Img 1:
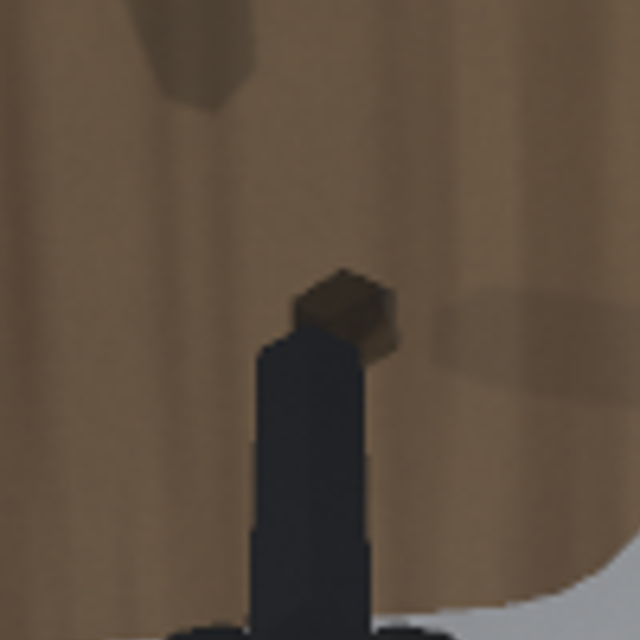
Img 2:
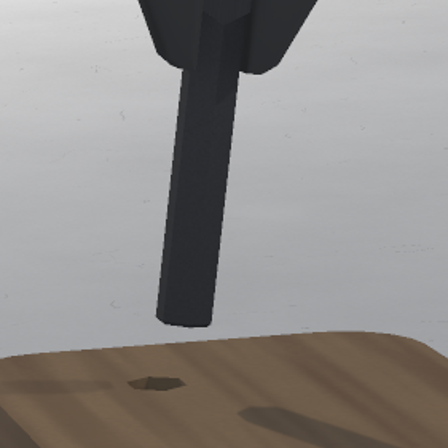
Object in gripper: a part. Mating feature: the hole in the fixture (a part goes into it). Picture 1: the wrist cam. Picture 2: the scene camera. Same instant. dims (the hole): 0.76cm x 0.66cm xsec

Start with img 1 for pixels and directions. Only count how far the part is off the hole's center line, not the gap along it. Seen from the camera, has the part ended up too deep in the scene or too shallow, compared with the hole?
Too shallow

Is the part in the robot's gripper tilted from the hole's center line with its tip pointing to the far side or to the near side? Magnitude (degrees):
0°

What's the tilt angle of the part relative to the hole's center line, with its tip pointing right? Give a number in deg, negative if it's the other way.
8

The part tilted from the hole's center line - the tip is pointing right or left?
right

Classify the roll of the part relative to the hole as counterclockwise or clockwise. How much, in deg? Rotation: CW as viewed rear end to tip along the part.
clockwise, 1°
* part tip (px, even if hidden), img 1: (310, 372)
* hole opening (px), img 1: (344, 325)
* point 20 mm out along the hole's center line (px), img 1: (397, 494)
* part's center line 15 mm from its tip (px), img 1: (310, 519)
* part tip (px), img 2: (183, 323)
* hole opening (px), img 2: (156, 383)
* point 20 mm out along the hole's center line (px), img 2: (155, 221)
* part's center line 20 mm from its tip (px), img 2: (201, 158)
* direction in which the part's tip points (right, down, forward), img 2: [-0.08, 0.98, 0.20]
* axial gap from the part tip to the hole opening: 7.4 mm
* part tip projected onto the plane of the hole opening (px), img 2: (183, 383)
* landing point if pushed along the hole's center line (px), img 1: (294, 314)
